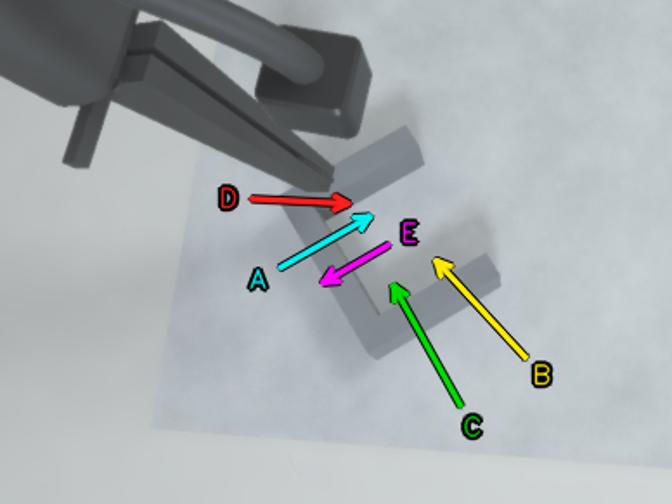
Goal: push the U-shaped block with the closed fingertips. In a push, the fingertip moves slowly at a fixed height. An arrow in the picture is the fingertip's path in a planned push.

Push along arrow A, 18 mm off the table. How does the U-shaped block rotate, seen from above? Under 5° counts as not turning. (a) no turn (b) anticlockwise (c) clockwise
c
